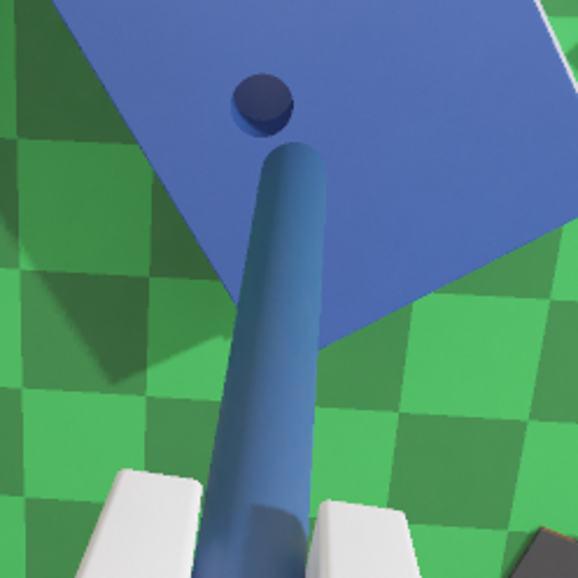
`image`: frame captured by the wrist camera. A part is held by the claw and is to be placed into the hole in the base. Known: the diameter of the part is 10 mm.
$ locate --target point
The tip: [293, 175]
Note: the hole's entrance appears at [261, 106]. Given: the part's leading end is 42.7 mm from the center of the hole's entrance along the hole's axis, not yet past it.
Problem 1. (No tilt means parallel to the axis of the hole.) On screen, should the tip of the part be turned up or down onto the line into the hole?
down
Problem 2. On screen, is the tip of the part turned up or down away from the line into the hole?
up
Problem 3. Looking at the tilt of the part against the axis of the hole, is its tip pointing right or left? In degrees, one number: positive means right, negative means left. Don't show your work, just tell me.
1.4
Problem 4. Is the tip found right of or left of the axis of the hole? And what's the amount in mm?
Right, 6 mm
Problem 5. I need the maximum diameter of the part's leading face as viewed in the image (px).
67 px
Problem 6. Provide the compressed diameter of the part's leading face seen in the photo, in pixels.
64 px
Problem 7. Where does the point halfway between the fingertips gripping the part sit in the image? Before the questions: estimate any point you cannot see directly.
[246, 574]
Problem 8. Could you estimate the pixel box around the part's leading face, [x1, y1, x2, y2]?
[260, 142, 326, 206]
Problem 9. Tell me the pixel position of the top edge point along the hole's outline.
[263, 73]
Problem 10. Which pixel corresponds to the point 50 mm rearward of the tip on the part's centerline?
[279, 306]
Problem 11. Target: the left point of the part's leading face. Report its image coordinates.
[260, 173]
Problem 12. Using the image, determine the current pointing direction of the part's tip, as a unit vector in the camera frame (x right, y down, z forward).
[0.13, -0.54, 0.83]
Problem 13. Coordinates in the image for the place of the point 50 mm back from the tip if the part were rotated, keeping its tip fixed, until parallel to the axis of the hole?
[289, 296]
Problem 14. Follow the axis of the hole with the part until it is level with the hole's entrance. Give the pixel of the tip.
[296, 103]
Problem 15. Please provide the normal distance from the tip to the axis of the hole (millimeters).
6 mm
